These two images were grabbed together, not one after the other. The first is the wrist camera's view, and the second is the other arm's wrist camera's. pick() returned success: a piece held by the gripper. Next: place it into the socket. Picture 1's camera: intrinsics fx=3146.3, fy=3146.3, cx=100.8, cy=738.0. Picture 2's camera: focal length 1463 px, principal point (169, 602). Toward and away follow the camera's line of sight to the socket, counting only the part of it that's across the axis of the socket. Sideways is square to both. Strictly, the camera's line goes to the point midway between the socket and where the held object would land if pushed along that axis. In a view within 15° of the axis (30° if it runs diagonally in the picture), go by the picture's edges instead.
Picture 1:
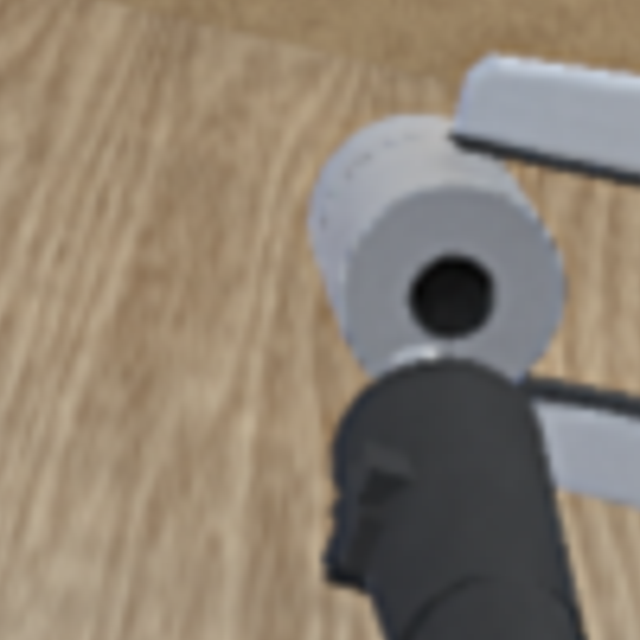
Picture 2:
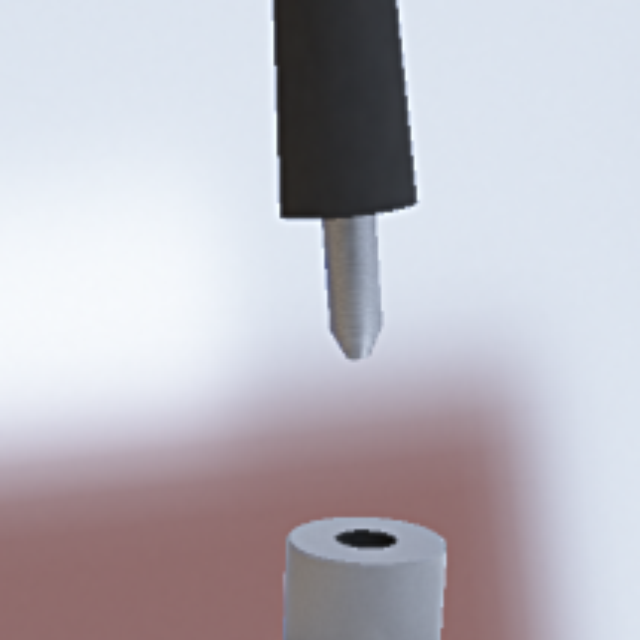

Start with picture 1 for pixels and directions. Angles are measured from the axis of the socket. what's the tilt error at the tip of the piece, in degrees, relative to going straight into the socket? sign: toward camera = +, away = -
+6°

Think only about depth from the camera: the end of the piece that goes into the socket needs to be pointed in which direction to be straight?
Away from the camera

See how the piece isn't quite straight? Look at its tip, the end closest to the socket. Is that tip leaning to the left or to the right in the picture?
Right

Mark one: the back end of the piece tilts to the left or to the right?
left

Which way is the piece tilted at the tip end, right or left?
Right

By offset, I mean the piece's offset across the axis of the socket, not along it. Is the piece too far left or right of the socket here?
left

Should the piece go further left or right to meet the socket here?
right
